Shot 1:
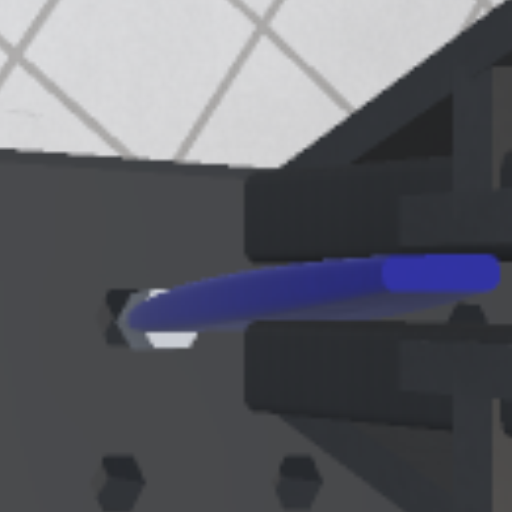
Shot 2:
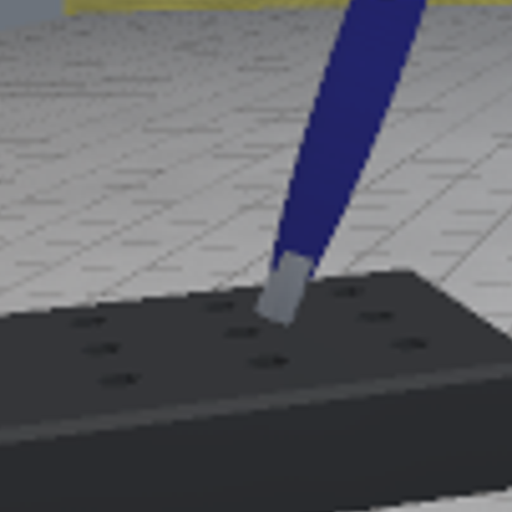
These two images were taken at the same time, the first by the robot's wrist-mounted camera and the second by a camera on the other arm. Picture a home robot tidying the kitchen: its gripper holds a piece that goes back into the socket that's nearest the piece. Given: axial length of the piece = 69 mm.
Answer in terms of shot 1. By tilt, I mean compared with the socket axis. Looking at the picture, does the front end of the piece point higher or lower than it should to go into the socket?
lower

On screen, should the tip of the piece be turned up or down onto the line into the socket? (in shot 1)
up

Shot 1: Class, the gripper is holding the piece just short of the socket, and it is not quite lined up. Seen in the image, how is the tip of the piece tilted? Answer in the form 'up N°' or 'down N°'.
down 2°

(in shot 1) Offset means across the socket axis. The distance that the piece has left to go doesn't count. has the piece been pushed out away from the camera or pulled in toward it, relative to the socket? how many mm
pulled in toward the camera, 1.4 mm

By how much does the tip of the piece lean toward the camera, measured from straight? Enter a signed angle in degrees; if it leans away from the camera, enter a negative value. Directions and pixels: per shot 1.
-23°

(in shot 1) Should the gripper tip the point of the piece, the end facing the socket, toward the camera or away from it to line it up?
Toward the camera
